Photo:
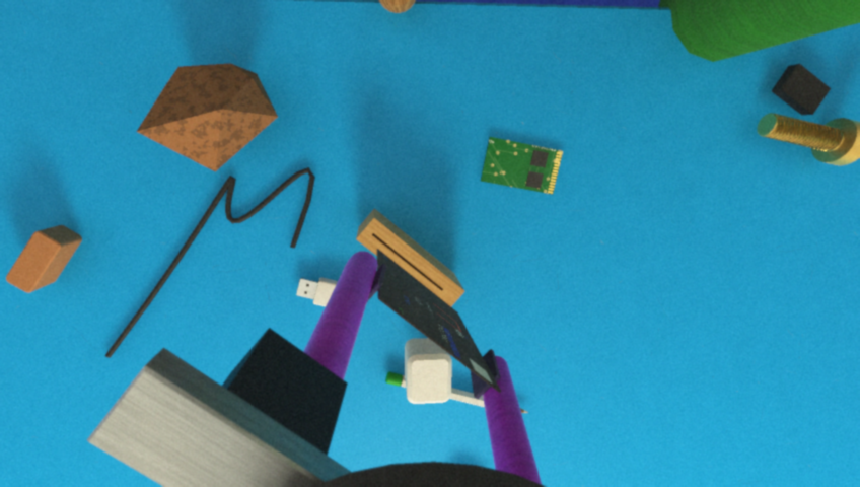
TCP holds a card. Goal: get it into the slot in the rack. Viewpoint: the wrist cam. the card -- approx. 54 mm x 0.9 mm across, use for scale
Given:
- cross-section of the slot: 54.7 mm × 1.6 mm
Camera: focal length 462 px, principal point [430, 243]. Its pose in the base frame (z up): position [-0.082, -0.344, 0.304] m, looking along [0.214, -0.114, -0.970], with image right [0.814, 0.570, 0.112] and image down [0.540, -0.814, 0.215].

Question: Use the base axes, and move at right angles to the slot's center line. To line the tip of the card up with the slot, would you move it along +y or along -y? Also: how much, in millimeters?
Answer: -y, 1.3 mm

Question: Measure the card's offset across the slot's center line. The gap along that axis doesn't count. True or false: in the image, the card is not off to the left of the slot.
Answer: True

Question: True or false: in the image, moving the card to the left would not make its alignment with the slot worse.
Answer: True

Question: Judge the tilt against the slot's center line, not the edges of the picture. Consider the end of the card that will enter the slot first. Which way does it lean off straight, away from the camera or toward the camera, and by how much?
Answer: Away from the camera, 2°

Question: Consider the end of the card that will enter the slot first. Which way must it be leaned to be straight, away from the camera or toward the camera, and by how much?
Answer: Toward the camera, 2°

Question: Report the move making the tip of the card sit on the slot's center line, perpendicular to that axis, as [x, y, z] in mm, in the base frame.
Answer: [-2.0, -1.3, 0.0]

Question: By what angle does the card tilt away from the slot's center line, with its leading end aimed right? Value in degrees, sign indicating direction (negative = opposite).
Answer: -1

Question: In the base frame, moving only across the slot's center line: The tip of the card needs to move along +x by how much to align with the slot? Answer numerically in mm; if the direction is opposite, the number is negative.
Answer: -2.0

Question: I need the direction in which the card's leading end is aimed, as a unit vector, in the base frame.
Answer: [0.02, -0.04, -1.00]

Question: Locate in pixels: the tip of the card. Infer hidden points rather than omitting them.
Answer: [418, 281]

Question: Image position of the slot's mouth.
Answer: [408, 262]

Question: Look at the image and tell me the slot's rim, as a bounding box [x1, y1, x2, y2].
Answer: [372, 233, 442, 290]

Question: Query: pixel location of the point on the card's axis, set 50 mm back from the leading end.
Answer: [429, 312]

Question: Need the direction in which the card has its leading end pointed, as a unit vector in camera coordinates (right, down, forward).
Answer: [-0.12, -0.17, 0.98]

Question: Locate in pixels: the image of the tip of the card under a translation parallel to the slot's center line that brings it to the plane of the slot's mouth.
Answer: [412, 262]

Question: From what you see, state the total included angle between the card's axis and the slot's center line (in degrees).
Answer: 2 degrees
